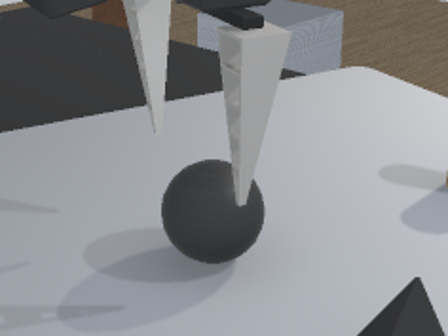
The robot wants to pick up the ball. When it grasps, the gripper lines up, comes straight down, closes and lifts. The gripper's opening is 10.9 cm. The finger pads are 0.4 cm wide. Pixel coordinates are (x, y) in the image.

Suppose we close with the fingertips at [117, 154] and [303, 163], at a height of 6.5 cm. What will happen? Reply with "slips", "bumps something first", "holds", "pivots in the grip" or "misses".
misses
